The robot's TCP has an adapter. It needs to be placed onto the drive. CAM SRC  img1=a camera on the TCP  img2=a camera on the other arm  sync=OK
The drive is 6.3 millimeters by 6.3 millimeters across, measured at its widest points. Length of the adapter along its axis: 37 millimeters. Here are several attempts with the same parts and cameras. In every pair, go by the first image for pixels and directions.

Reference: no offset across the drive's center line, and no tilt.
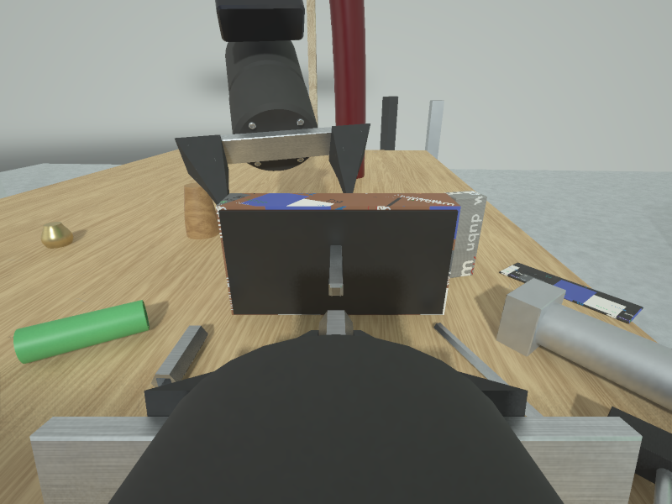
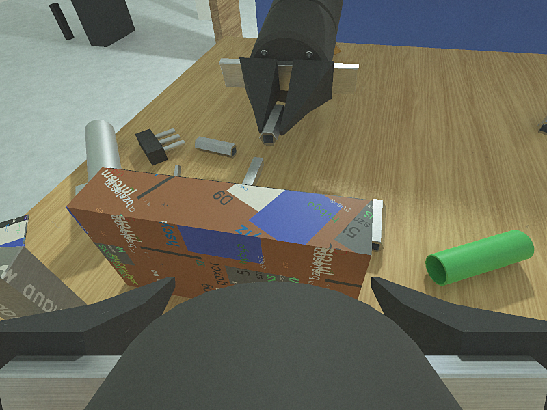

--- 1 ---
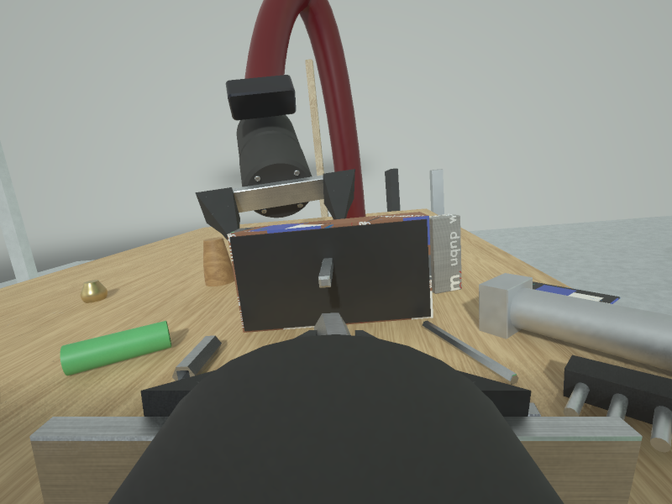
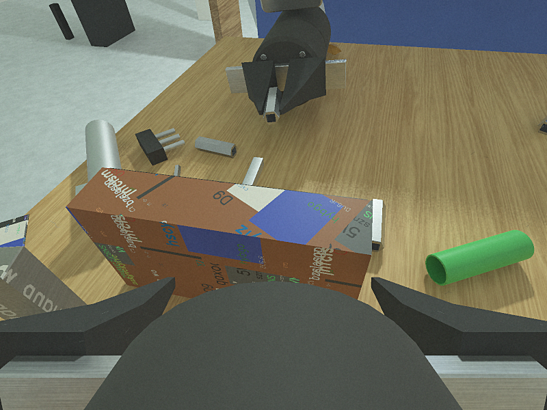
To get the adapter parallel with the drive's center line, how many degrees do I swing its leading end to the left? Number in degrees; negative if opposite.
-9
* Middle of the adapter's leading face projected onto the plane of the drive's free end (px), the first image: (334, 285)
